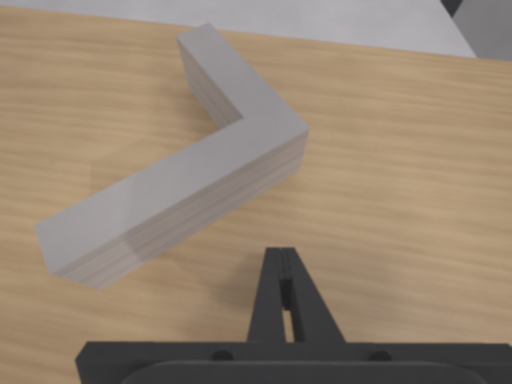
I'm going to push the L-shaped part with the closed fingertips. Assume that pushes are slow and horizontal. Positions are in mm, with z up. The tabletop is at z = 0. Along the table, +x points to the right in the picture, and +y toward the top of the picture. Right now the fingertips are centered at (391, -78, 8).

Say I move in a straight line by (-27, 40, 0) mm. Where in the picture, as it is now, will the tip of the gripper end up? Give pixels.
(220, 177)

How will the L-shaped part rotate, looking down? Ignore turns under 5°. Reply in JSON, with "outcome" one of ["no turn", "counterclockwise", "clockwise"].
{"outcome": "no turn"}

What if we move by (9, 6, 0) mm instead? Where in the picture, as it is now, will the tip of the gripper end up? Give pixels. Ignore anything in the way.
(300, 247)

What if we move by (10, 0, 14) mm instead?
(310, 252)
